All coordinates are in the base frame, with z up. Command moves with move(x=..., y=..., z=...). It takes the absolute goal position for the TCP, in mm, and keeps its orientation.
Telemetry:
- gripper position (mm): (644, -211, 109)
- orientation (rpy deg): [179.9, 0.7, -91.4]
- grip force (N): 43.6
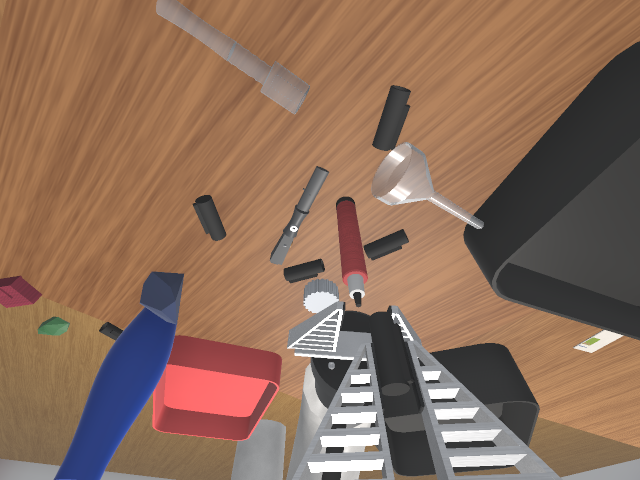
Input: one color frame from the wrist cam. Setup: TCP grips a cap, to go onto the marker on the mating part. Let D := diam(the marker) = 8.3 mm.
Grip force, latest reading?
43.6 N
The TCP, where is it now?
(644, -211, 109)
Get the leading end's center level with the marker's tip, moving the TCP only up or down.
move(x=644, y=-211, z=104)
